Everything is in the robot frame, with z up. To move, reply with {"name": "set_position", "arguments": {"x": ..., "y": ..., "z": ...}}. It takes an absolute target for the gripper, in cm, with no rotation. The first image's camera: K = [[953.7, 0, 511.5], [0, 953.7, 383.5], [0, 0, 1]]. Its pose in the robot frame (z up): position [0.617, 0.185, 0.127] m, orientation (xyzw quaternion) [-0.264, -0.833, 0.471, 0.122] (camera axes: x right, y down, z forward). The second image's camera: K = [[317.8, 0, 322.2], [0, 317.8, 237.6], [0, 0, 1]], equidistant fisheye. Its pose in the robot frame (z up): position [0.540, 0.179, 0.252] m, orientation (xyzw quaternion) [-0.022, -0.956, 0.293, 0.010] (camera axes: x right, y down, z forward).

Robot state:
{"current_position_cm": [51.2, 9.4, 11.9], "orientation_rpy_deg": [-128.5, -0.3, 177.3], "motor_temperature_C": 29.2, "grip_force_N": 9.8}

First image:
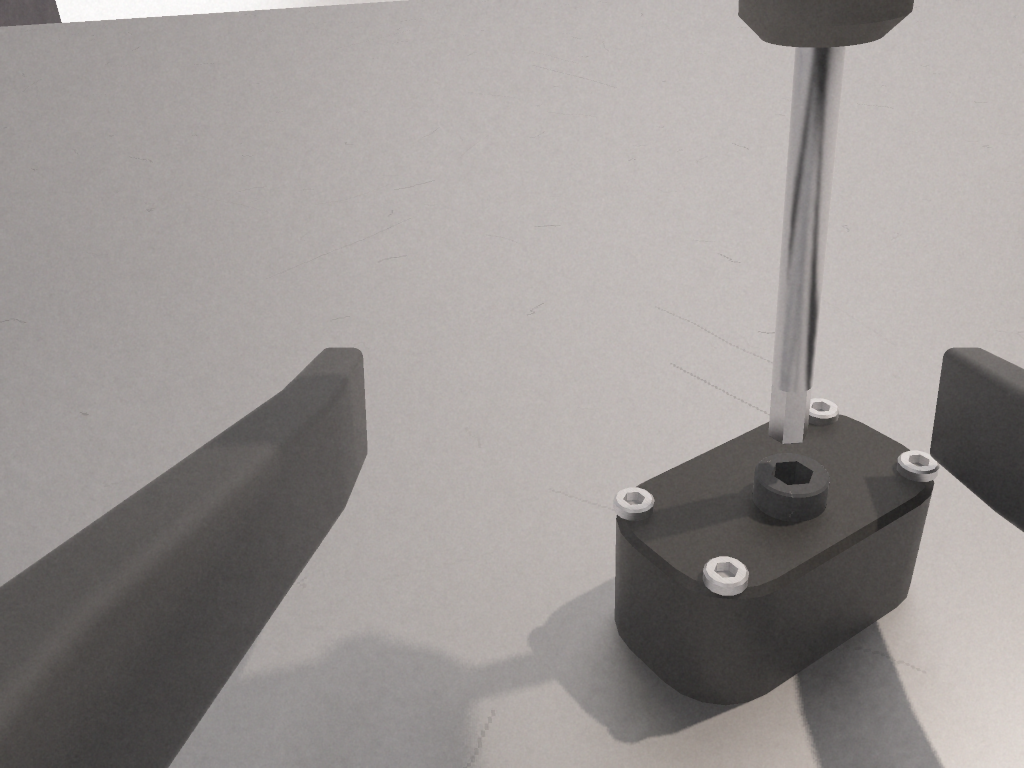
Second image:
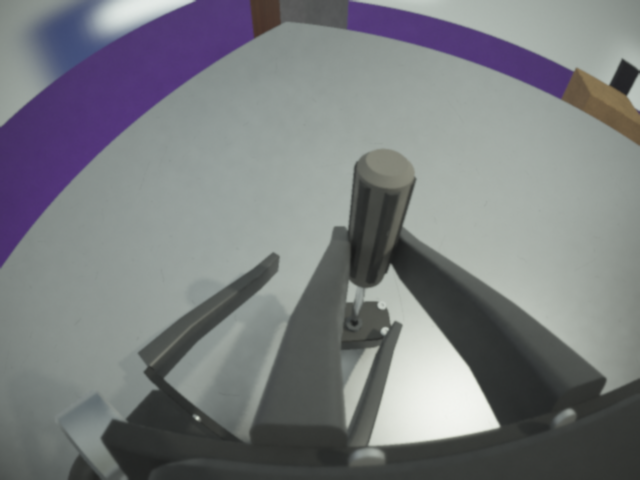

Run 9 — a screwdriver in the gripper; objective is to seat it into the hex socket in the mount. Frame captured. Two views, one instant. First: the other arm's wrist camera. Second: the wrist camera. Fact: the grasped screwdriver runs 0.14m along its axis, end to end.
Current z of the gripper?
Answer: 11.9

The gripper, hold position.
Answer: {"name": "set_position", "arguments": {"x": 51.2, "y": 9.4, "z": 11.9}}

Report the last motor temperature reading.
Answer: 29.2 C

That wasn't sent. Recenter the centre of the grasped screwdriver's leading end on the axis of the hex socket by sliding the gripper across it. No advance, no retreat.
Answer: {"name": "set_position", "arguments": {"x": 51.2, "y": 9.6, "z": 11.9}}
